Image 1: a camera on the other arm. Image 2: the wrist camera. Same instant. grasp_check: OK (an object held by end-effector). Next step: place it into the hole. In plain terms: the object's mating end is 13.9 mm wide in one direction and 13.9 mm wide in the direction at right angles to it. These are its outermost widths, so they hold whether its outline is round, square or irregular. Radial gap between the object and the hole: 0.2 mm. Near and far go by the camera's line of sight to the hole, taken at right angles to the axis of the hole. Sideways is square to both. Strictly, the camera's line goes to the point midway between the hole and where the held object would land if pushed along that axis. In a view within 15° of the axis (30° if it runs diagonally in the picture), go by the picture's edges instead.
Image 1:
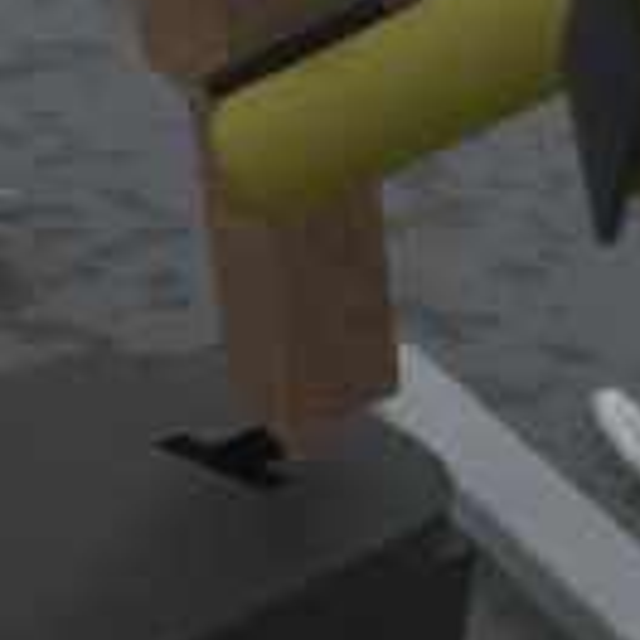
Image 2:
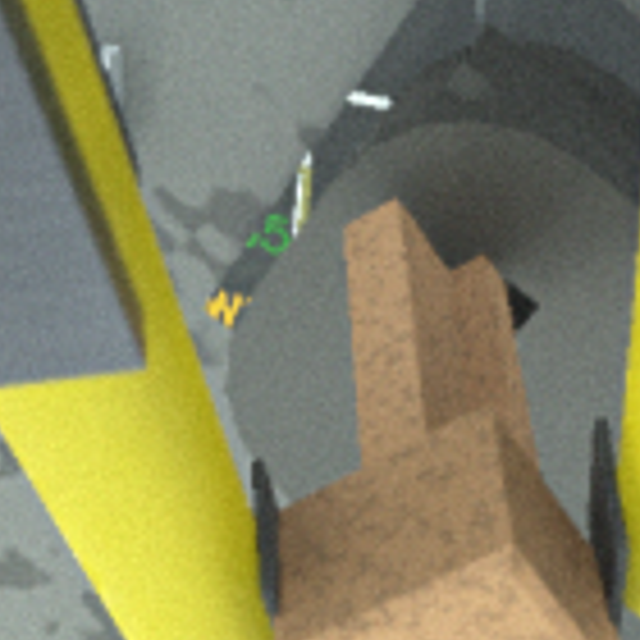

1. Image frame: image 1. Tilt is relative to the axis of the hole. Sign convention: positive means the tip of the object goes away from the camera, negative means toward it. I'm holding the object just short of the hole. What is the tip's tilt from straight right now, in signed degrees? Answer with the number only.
16

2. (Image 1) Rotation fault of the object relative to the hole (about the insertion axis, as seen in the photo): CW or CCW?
CW

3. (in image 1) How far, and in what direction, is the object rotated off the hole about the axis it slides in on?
25 degrees clockwise

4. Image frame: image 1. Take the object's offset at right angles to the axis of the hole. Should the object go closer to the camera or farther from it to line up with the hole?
Closer

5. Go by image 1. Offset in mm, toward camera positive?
-2.8 mm

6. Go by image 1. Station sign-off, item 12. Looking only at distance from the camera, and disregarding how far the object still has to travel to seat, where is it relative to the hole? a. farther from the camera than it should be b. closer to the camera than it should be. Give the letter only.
a

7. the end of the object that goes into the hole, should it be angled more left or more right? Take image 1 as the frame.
left

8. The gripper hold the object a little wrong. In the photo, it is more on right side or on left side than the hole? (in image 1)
Right side

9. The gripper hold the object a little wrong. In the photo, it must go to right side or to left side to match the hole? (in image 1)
Left side

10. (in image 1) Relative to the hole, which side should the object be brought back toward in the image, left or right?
Left
